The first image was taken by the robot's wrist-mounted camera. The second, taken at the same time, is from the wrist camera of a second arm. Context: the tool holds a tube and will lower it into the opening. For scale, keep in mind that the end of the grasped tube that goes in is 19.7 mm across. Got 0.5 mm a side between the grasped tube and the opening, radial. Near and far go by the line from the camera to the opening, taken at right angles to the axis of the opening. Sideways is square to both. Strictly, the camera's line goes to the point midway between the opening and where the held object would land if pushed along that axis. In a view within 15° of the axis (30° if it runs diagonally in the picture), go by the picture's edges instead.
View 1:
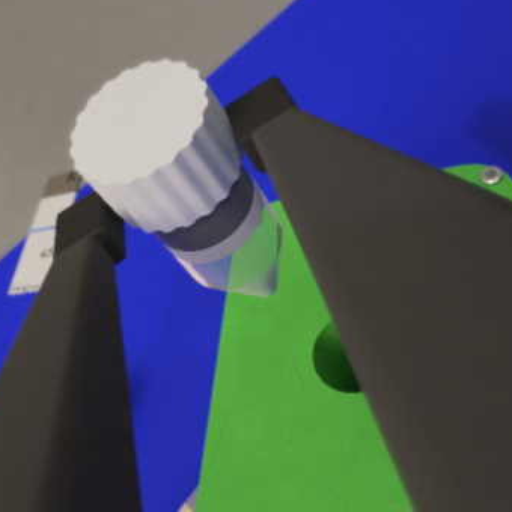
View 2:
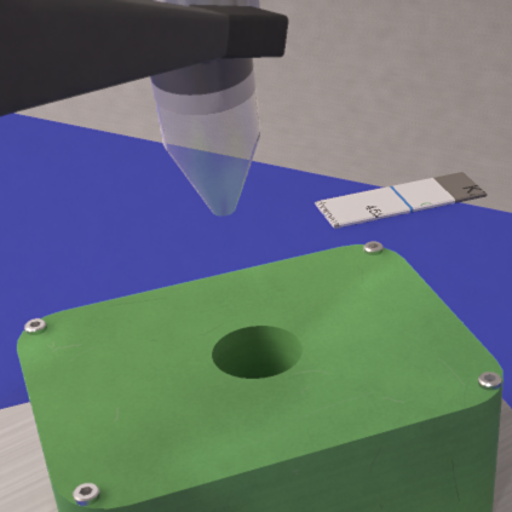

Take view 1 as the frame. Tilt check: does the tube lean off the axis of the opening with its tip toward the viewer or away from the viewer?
Away

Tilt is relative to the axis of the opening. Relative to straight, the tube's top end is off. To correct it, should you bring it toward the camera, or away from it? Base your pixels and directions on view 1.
away

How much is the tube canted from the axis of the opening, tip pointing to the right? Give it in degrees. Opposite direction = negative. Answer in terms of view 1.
-1.4

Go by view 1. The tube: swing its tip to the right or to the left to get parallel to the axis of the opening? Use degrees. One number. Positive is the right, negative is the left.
1.4

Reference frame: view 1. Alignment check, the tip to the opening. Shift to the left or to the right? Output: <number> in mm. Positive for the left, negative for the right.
-6

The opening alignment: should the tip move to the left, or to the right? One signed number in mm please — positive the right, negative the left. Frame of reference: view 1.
6
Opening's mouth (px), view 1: (355, 350)
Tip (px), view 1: (266, 286)
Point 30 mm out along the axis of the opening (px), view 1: (300, 280)
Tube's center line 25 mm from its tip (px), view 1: (216, 222)
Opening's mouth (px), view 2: (257, 351)
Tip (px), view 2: (223, 209)
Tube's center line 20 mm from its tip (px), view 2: (210, 125)
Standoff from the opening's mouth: 34 mm
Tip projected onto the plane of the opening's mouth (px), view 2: (237, 342)
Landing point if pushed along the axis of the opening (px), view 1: (333, 364)

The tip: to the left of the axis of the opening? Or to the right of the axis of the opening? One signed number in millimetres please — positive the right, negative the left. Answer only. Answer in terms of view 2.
-4

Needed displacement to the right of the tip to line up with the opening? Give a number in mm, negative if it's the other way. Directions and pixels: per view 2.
4
